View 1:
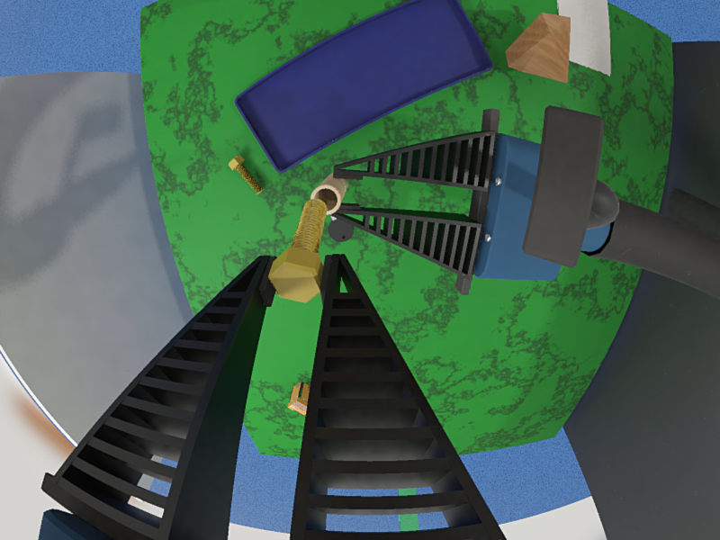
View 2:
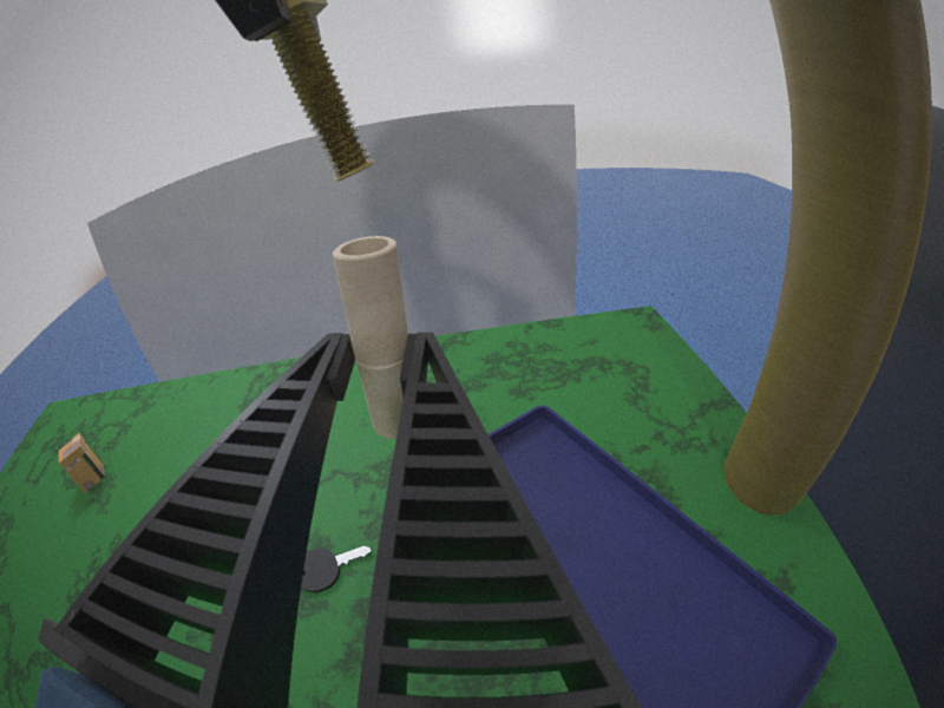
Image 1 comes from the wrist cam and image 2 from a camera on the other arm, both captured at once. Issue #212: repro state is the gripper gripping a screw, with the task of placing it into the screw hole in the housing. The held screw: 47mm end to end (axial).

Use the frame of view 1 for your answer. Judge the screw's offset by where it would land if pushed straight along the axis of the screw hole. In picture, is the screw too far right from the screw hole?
No
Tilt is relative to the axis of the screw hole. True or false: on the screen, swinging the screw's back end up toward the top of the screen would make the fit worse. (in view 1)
False
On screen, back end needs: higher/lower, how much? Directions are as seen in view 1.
Higher, 17°
